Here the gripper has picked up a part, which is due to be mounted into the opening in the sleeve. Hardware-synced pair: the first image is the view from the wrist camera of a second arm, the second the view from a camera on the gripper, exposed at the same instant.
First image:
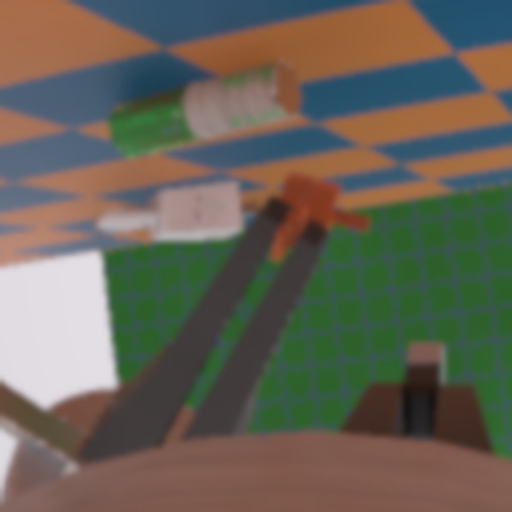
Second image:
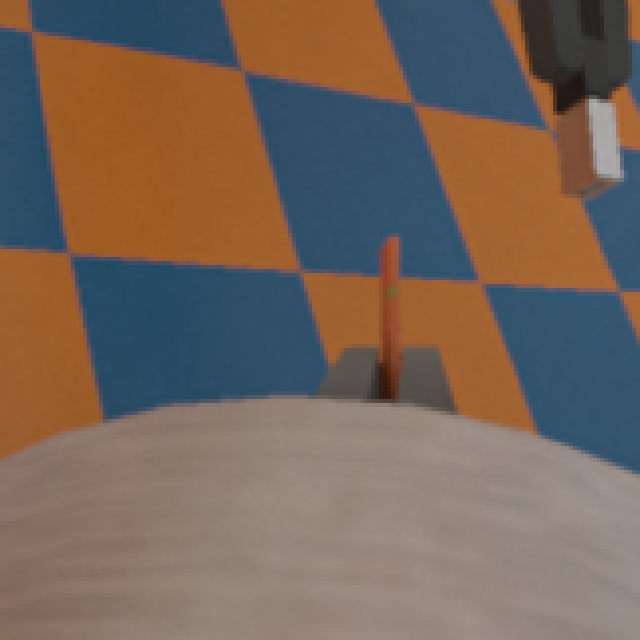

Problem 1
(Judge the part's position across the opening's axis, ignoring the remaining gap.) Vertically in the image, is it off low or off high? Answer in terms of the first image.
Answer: High
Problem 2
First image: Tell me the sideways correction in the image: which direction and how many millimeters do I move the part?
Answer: Right, 27.7 mm
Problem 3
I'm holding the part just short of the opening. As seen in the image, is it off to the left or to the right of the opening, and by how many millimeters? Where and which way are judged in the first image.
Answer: To the left, 27.7 mm
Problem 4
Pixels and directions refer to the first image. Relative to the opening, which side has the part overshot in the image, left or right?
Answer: Left
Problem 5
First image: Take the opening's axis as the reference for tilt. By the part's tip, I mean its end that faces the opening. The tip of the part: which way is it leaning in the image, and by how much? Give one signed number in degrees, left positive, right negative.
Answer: -3°
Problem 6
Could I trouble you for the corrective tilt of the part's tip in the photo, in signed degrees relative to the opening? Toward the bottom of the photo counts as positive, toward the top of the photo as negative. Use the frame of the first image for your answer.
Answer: +2°
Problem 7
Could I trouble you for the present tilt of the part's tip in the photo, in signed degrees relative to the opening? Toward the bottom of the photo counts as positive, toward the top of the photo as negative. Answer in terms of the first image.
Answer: -2°
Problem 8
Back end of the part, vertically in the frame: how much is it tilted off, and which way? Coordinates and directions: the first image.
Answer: 2°, down
